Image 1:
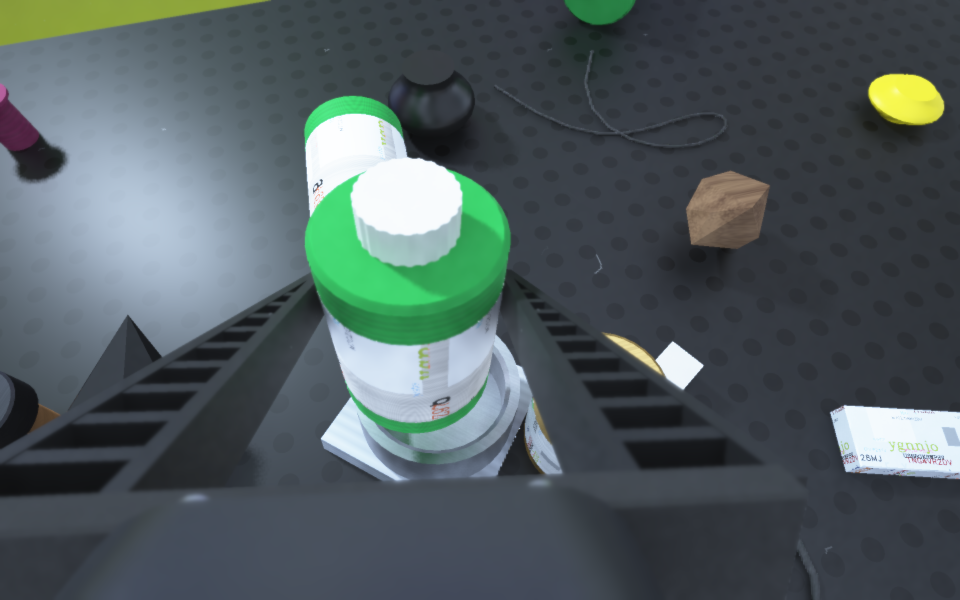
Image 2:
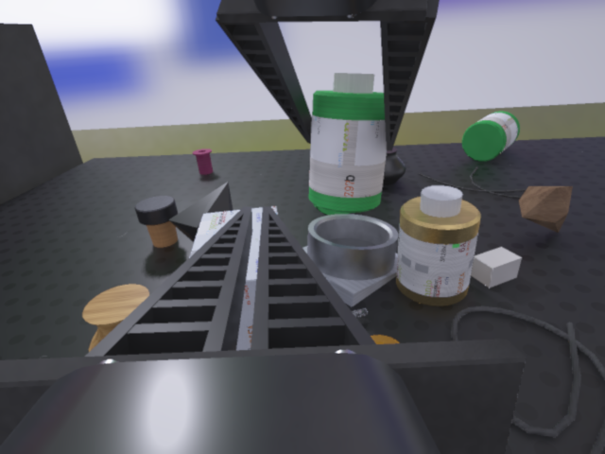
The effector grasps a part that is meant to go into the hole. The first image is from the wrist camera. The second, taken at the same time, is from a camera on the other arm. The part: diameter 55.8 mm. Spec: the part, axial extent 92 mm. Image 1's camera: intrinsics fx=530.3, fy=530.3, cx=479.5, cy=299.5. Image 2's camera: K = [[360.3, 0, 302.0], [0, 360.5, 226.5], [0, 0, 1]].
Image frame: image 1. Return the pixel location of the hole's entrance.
(437, 382)
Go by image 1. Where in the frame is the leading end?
(418, 367)
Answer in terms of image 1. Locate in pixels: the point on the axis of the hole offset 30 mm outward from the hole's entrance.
(437, 347)
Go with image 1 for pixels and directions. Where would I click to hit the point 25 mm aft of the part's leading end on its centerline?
(416, 334)
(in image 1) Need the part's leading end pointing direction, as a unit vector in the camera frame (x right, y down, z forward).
[-0.06, 0.58, 0.81]
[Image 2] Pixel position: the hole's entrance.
(352, 229)
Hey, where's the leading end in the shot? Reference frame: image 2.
(344, 201)
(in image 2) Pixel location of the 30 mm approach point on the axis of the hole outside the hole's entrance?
(356, 194)
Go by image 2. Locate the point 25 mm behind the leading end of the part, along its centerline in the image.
(346, 169)
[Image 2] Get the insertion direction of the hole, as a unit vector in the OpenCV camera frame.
[-0.03, 0.92, 0.39]
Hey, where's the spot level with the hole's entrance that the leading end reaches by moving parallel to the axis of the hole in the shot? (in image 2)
(341, 231)
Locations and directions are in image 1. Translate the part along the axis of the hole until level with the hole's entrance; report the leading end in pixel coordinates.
(419, 396)
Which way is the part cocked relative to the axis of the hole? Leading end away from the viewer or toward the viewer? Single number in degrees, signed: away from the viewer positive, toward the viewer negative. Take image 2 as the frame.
0
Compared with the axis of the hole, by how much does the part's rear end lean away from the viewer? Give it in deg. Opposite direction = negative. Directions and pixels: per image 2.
0
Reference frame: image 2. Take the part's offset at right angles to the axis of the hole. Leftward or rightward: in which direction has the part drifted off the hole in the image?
Leftward
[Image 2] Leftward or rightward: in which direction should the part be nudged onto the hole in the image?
Rightward
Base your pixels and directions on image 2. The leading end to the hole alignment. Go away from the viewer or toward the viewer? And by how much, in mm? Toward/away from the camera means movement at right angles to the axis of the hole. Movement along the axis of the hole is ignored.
Away, 5 mm
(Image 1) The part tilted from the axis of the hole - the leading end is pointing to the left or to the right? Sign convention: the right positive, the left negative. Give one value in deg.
0
